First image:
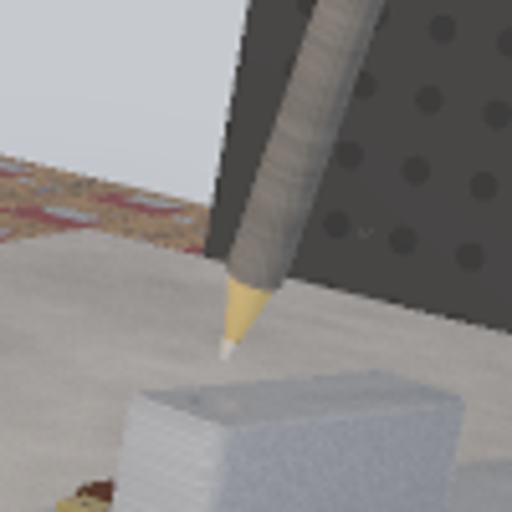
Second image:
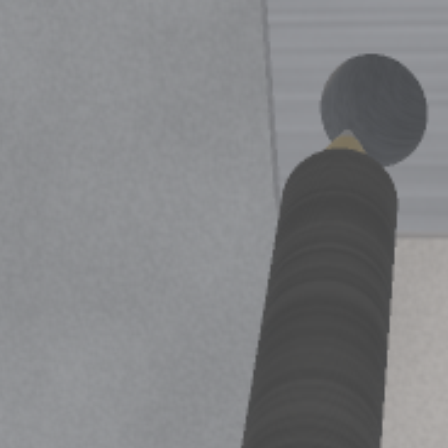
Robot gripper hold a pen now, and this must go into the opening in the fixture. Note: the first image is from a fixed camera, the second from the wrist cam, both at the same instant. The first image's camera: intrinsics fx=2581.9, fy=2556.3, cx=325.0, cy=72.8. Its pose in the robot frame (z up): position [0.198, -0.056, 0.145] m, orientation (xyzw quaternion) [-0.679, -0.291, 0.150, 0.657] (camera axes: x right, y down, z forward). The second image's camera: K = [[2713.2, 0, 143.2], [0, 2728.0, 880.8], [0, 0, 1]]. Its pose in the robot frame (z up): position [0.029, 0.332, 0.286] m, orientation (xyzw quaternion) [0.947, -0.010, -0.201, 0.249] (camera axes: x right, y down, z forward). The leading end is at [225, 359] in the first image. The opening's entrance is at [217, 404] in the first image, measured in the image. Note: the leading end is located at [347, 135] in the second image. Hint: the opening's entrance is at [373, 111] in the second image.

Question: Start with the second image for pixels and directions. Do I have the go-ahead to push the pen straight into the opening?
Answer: Not yet. Tilt the pen's tail end 16 degrees left and 5 degrees up in the image, pivoting on its leading end. Then push it straight in.
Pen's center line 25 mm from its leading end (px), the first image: [271, 228]
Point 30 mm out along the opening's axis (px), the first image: [249, 227]
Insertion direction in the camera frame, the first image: [-0.18, 0.98, 0.09]
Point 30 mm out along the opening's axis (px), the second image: [260, 203]
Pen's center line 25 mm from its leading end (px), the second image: [334, 247]
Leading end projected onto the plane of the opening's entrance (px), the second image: [374, 113]
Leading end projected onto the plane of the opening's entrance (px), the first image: [217, 404]
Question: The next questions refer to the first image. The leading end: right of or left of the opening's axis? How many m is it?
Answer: 0.000 m
